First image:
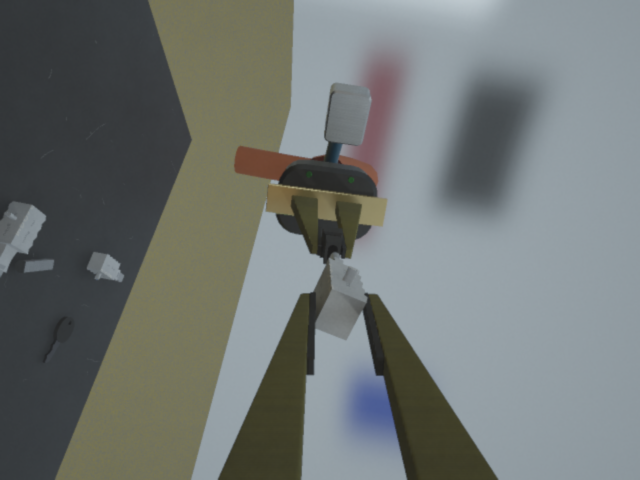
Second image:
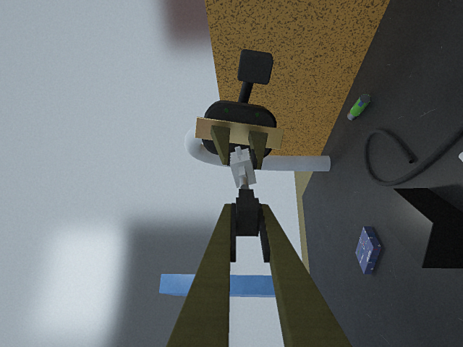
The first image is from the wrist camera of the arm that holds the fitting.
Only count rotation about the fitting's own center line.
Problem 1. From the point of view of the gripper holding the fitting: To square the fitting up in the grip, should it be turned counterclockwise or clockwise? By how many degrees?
counterclockwise, 24 deg
